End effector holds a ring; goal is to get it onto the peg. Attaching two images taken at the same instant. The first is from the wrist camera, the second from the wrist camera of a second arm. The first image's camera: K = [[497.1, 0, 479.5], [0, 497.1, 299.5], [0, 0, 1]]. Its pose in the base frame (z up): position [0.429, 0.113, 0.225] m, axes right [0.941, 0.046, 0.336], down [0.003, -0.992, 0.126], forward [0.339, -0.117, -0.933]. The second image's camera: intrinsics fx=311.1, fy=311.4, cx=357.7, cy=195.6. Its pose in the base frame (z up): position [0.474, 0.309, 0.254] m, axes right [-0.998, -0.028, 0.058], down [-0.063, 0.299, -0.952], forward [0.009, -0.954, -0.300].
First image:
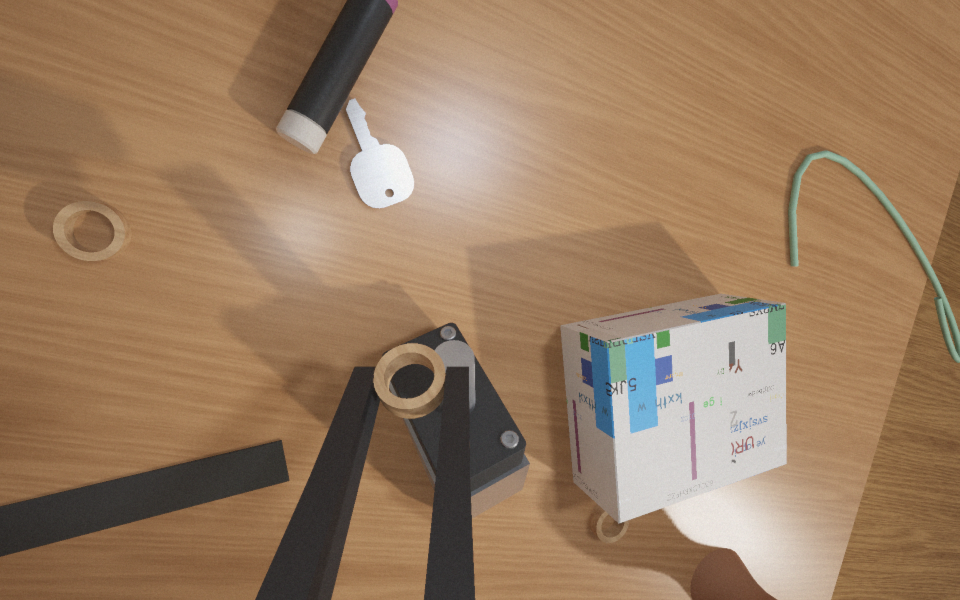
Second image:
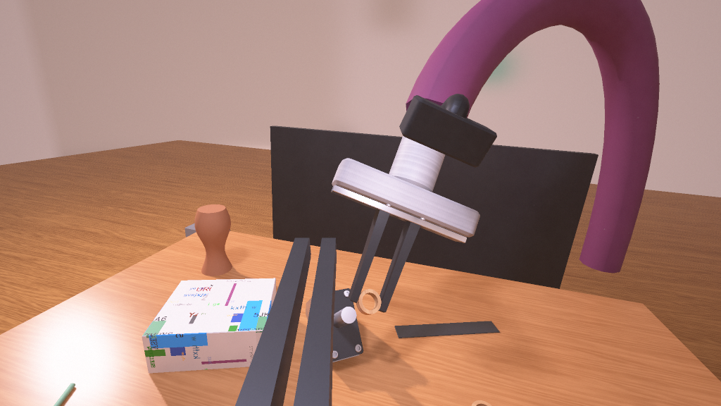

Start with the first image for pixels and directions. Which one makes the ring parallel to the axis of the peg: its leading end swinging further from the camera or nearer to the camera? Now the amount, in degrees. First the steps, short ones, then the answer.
Leading end at (413, 385)
10 mm back along its center line: (408, 371)
If it were straight, that would be at (409, 371)
The difference has a component of 0.2 px further from the camera
At about 3.07 px/mm, that's 0.2 / 3.07 = 0.1 mm
Its back end leans asin(0.1 / 10) = 1° that way, so its leading end points nearer to the camera
Answer: Further, 1 deg

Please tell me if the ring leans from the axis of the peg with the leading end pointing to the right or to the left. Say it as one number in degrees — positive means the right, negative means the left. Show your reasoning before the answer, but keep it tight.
Leading end at (413, 385)
10 mm back along its center line: (408, 371)
If it were straight, that would be at (409, 371)
The difference has a component of 1.0 px to the left
At about 3.45 px/mm, that's 1.0 / 3.45 = 0.3 mm
Its back end leans asin(0.3 / 10) = 2° that way, so its leading end points to the right
Answer: 2

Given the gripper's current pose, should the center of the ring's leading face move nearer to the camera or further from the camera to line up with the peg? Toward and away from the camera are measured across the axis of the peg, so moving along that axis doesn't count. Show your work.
The first image: leading end at (413, 385), peg at (453, 358)
The second image: leading end at (367, 302), peg at (348, 314)
Let g be the gap along the axis, d the offset away from the first image's camera, and s the offset to the right in the first image
s ≈ -14.2 mm
In the first image it looks -6.9 mm out along the axis: 0.46 g + 0.89 d + 0.08 s = -6.9
In the second image it looks 19.3 mm out along the axis: 0.31 g - 0.47 d - 0.83 s = 19.3
Solving: g = 8.1 mm, d = -10.7 mm
Answer: Further

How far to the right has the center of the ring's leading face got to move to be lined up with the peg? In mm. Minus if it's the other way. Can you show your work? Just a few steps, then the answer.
Leading end at (413, 385), peg at (453, 358)
Gap along the axis ≈ 8.1 mm
Pushed straight on, it lands at (415, 396)
Its miss has a component of 43.2 px to the left
Scale that way ≈ 3.04 px/mm
Offset = 43.2 / 3.04 = 14.2 mm
Answer: 14.2
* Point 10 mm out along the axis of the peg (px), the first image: (451, 344)
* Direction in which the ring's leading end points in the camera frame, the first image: [0.03, 0.56, 0.83]
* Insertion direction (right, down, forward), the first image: [0.00, 0.56, 0.83]
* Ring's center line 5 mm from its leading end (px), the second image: (369, 301)
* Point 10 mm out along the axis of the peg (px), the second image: (352, 313)
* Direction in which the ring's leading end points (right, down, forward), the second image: [-0.33, 0.45, 0.83]
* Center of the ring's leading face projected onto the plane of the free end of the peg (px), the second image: (364, 304)
